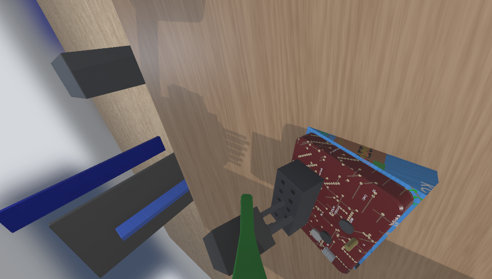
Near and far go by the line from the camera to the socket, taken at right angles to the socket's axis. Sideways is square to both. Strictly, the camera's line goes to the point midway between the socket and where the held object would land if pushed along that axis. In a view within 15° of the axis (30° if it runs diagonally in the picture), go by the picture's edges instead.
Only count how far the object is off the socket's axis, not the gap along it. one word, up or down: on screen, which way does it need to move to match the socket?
up

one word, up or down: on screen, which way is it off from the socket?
down

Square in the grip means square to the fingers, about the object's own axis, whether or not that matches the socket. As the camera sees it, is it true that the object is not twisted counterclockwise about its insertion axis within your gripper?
Yes

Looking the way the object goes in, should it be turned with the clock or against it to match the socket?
Against it

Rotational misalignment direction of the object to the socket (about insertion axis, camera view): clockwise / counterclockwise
clockwise

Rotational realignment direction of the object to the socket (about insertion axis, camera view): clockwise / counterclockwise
counterclockwise

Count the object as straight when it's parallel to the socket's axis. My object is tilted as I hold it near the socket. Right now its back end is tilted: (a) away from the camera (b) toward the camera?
b
